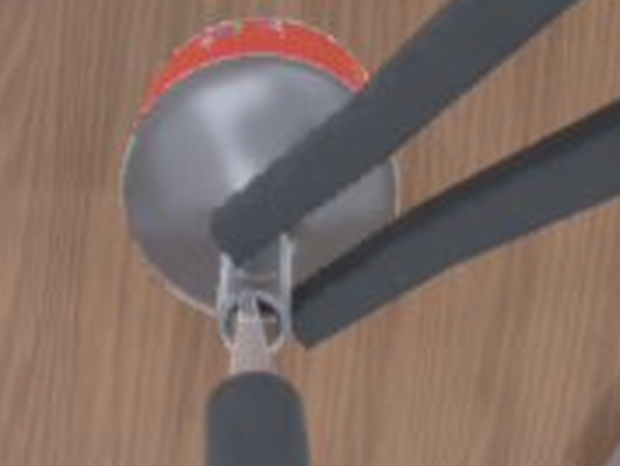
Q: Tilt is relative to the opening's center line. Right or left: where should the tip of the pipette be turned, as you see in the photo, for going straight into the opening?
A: right
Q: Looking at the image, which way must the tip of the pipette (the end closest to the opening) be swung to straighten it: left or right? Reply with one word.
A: right
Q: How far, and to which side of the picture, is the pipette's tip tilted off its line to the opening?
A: 3° to the left
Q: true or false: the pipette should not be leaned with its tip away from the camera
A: false
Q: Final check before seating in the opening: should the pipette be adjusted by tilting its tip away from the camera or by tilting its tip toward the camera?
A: It should be adjusted by tilting its tip 4° away from the camera.
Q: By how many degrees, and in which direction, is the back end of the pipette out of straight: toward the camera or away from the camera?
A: 4°, away from the camera
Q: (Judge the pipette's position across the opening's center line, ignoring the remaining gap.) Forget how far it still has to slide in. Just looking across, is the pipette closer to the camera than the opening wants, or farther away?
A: closer
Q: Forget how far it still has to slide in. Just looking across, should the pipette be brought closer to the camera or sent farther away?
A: farther away
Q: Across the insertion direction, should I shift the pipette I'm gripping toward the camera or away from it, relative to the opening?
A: I should shift it away from the camera.
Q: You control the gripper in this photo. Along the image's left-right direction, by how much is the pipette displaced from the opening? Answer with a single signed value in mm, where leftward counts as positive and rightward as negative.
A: +1 mm
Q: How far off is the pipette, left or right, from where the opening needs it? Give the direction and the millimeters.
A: 1 mm left
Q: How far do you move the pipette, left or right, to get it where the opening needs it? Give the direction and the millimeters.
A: 1 mm right
